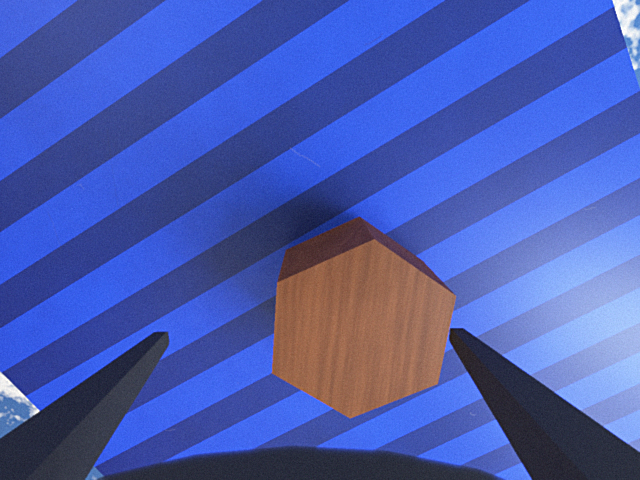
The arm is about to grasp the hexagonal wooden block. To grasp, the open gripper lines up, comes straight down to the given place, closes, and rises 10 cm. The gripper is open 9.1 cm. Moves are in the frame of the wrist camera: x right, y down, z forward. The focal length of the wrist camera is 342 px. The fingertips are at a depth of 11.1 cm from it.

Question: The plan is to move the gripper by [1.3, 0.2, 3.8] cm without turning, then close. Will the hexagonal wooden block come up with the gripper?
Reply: Yes.

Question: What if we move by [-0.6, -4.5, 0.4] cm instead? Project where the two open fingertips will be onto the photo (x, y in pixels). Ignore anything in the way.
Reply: [156, 198] and [426, 196]

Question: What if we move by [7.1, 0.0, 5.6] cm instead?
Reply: [366, 304] and [551, 302]

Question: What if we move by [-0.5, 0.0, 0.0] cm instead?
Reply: [153, 338] and [434, 334]

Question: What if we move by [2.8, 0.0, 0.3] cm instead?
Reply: [258, 333] and [530, 330]

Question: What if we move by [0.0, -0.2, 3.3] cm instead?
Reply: [203, 309] and [419, 307]

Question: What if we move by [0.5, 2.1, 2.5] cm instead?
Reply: [208, 373] and [436, 369]

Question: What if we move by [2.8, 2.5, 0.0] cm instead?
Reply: [254, 415] and [533, 411]
